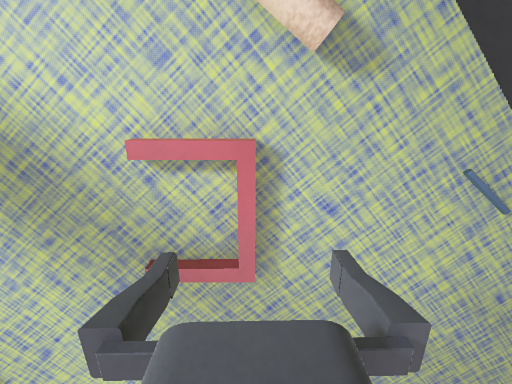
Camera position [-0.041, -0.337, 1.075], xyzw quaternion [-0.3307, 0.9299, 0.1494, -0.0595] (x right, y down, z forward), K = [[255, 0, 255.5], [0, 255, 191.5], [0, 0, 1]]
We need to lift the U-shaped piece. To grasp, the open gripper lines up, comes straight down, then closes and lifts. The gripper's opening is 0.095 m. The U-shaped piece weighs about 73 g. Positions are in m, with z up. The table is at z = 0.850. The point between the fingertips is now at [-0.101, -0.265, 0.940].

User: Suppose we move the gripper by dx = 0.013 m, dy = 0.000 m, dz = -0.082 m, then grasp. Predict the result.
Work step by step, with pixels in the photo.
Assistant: Open fingertips: [191, 206] and [294, 204]
Their height above the table: 0.008 m
Way in: clear.
The fingers overlap it by 0.009 m from their tips.
Width at the pads: 0.015 m
Once gripped, the pads press on it head-on.
Weight: about 73 g
Center of mass: [214, 214], 0.031 m horizontally from the middle of where it's gripped
The pads can hold that.
Answer: It's held firmly, and lifts cleanly.

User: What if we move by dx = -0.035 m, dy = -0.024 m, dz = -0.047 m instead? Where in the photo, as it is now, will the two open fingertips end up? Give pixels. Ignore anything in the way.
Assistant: [247, 235] and [365, 234]

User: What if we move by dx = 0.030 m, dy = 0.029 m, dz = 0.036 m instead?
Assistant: [73, 317] and [267, 314]

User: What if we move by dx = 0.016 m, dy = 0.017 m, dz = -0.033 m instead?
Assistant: [160, 244] and [287, 242]

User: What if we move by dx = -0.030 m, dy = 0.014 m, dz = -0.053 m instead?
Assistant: [216, 259] and [326, 258]

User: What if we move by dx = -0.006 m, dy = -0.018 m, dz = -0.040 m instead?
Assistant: [213, 223] and [338, 221]

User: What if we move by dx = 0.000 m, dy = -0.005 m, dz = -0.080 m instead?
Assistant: [205, 211] and [309, 209]

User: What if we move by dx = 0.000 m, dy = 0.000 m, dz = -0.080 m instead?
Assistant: [202, 214] and [305, 213]

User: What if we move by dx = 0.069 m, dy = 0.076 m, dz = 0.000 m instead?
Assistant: [20, 288] and [169, 286]
